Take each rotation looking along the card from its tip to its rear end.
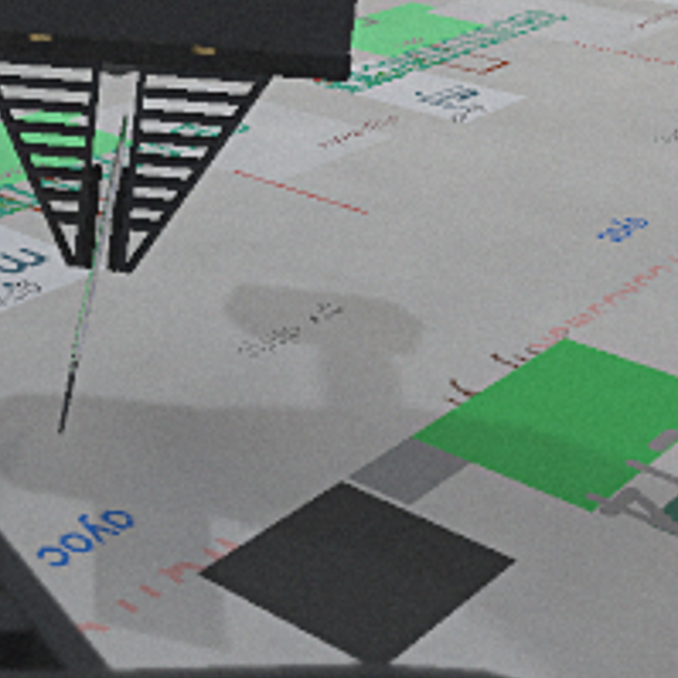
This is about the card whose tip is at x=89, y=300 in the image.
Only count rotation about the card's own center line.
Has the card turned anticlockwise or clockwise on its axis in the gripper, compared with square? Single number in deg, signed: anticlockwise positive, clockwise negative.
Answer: -6
